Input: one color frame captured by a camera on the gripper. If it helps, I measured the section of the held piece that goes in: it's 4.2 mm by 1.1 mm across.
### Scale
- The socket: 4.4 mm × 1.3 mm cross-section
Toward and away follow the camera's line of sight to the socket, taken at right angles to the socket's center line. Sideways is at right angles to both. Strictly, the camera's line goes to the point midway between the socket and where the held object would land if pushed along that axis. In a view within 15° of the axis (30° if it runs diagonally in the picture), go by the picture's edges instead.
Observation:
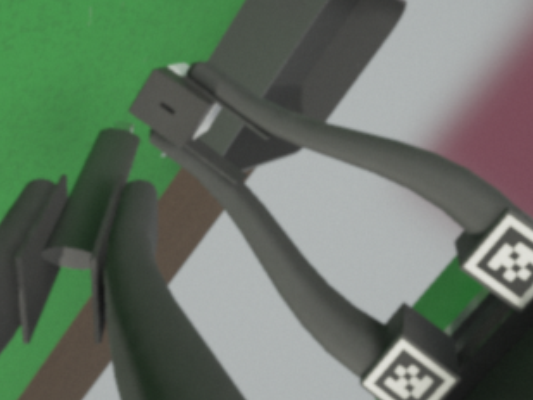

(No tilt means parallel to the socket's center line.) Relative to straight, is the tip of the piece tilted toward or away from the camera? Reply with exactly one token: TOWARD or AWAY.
AWAY
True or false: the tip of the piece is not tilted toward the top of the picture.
False
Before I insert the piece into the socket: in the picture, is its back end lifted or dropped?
Dropped
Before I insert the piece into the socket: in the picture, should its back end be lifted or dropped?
Lifted
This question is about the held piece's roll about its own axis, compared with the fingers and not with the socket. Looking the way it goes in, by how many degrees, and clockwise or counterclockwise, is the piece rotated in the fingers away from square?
It's rotated 11° clockwise away from square.
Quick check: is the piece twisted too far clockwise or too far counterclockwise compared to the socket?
counterclockwise
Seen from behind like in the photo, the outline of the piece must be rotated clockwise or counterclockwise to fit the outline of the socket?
clockwise
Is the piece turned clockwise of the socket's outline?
No.
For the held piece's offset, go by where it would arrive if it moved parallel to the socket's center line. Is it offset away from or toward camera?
Away
